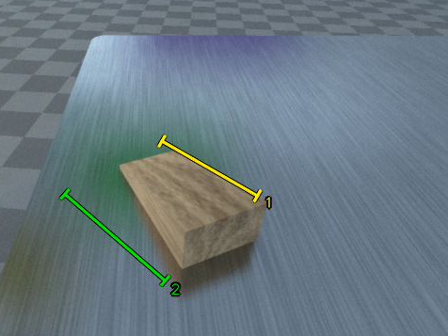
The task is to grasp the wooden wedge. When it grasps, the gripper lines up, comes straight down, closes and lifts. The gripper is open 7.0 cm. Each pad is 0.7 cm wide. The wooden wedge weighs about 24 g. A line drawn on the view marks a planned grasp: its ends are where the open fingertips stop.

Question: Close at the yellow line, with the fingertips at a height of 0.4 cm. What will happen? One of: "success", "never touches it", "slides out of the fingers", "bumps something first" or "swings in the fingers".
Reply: slides out of the fingers
